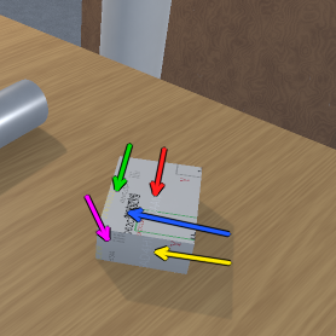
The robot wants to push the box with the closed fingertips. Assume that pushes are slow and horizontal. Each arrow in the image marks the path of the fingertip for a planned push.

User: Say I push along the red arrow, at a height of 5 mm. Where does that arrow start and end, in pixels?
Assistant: From (164, 149) to (155, 193)

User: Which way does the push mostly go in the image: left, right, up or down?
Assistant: down

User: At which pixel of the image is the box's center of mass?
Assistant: (150, 211)

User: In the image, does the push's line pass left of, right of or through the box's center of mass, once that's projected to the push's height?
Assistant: Through it

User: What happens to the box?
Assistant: It slides along with almost no turn.
